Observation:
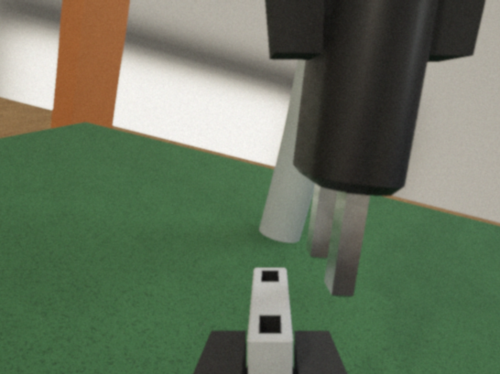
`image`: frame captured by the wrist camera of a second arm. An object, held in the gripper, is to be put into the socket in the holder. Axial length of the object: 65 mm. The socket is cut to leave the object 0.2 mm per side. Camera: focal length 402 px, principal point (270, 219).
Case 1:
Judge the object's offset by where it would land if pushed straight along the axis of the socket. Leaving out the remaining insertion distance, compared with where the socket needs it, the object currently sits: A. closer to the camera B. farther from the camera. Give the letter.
A

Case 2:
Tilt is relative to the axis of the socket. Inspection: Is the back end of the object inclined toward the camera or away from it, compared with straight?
The back end is inclined 5.8° away from the camera.

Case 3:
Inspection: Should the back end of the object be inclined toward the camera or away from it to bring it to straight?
The back end should be inclined 5.8° toward the camera.

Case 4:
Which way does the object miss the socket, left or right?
right

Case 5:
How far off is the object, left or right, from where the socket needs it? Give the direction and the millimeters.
12 mm right

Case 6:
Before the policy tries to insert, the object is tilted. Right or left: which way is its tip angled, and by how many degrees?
Left, 5.9 degrees

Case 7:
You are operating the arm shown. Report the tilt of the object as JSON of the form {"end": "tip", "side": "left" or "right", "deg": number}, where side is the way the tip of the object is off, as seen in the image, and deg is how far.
{"end": "tip", "side": "left", "deg": 5.9}

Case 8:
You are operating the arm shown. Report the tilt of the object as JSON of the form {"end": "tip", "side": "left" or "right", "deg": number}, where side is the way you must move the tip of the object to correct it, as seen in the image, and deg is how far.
{"end": "tip", "side": "right", "deg": 5.9}
